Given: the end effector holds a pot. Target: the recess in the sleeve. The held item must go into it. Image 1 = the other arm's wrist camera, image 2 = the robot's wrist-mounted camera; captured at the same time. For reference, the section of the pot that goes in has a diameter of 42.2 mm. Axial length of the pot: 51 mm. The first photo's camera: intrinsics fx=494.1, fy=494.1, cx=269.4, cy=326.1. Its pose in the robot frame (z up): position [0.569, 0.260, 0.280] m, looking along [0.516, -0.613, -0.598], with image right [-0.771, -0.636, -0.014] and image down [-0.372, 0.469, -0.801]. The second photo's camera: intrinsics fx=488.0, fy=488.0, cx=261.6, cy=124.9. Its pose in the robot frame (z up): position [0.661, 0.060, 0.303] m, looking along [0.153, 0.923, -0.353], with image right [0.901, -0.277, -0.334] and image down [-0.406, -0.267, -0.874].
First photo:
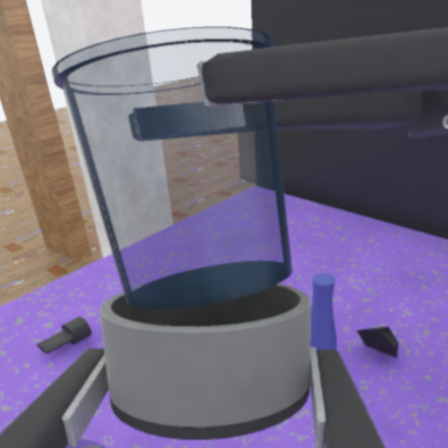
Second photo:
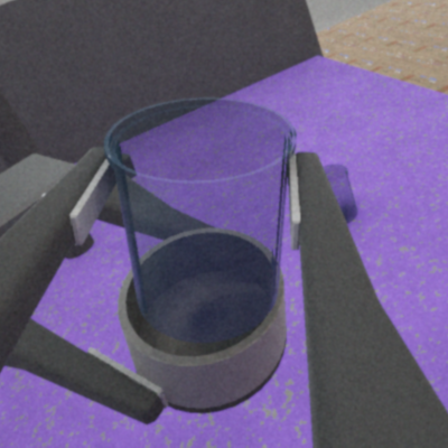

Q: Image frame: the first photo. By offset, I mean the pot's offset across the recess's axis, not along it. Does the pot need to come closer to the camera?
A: Yes.
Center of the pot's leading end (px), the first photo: (210, 283)
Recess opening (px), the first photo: (207, 299)
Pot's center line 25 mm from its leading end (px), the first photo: (190, 182)
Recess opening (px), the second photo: (201, 286)
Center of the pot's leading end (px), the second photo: (208, 285)
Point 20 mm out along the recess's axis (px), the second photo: (193, 240)
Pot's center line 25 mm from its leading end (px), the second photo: (205, 216)
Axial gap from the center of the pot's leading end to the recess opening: 3.2 mm
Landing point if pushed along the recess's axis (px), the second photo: (210, 292)
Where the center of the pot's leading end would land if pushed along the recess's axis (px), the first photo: (211, 295)
